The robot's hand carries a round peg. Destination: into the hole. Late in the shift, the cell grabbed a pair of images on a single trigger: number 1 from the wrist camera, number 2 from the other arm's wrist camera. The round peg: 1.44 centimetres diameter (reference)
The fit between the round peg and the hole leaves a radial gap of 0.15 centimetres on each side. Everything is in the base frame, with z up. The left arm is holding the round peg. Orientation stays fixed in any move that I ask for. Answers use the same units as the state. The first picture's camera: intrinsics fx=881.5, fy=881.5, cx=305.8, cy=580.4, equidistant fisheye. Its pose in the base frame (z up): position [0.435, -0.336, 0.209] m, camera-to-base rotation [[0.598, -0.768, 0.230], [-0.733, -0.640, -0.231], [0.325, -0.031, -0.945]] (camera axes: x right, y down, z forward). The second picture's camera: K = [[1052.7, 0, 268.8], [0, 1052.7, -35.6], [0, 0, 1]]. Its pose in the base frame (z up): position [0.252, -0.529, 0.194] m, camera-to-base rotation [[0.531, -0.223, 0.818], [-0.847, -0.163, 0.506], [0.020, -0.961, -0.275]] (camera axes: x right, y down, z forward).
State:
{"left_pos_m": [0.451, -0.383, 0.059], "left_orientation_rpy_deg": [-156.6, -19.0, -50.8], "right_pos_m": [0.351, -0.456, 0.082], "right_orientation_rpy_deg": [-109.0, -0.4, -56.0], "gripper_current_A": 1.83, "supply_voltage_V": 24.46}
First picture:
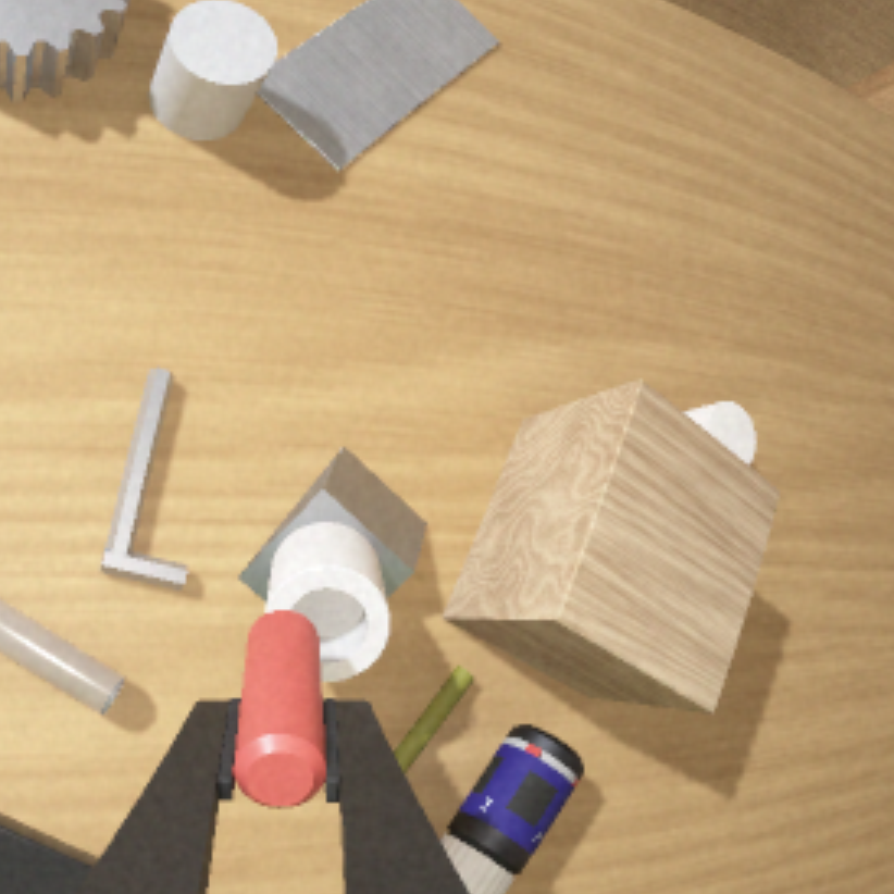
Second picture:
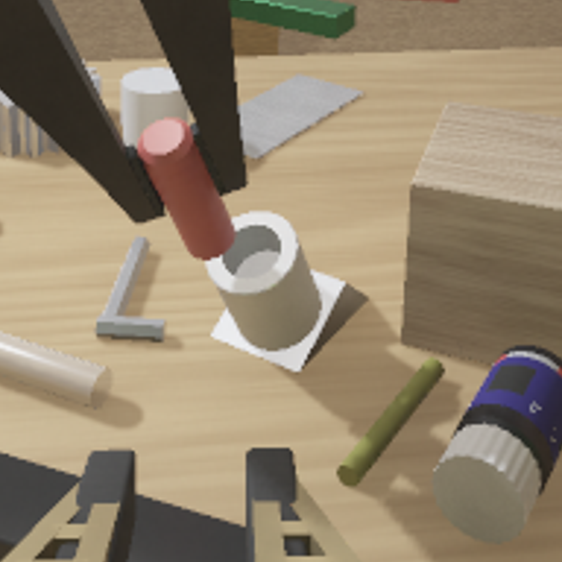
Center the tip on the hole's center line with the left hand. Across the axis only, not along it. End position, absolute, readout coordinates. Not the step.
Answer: [0.455, -0.390, 0.062]
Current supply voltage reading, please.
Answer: 24.46 V
